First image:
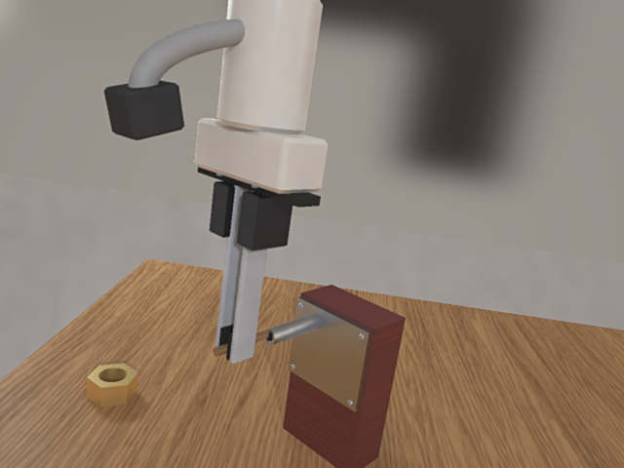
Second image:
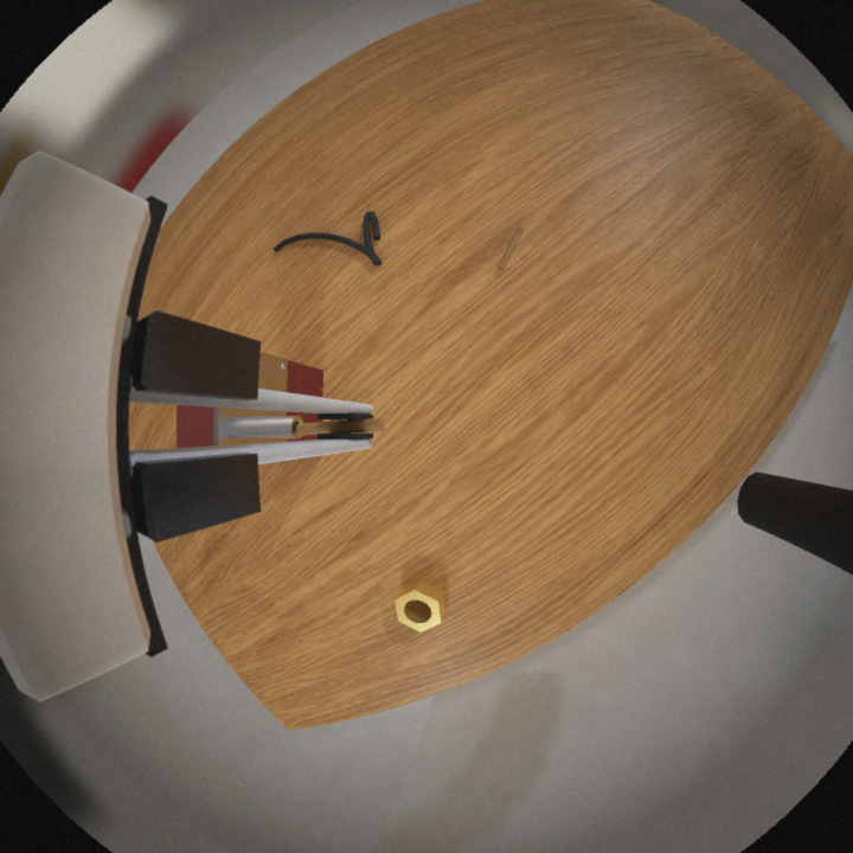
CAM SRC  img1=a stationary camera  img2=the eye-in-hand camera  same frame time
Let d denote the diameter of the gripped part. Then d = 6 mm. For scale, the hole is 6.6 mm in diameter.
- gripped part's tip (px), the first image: [265, 334]
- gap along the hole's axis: 2.8 mm
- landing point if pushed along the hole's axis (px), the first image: [268, 333]
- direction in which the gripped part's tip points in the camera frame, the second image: [-0.97, 0.05, 0.24]
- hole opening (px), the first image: [269, 337]
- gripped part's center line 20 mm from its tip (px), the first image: [245, 341]
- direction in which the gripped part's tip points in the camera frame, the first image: [0.65, -0.12, 0.75]
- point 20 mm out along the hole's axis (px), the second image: [330, 427]
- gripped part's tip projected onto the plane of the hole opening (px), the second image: [294, 429]
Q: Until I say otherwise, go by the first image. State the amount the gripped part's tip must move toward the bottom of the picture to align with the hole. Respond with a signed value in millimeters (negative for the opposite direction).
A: 2.9
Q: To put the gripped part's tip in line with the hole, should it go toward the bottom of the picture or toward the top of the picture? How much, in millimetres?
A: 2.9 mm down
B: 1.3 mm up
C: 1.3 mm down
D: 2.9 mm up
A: A
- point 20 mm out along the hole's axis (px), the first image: [248, 344]
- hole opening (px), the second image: [298, 427]
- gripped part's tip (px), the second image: [299, 429]
